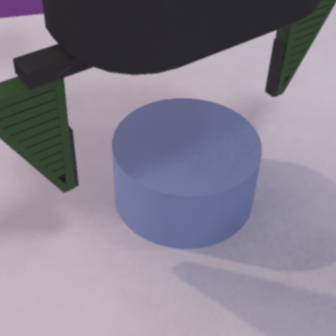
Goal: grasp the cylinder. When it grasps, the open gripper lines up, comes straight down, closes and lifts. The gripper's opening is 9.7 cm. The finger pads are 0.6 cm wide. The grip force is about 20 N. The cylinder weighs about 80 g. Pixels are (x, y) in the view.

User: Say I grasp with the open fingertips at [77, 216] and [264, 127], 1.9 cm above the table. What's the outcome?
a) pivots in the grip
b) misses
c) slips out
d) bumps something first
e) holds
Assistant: e
